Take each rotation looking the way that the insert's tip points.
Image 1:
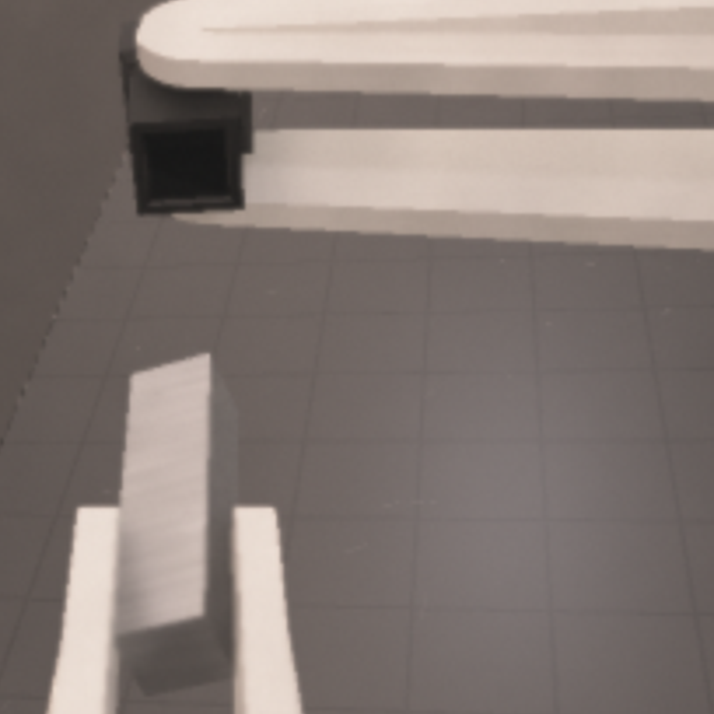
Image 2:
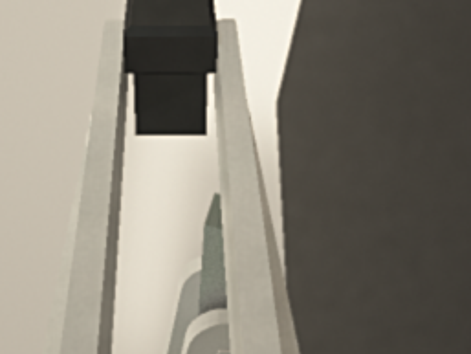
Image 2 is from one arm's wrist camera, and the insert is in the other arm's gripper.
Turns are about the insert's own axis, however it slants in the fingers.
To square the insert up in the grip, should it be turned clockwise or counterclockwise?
clockwise
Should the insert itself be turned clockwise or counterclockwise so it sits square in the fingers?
clockwise
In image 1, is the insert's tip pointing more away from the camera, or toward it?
away
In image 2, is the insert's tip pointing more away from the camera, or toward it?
toward
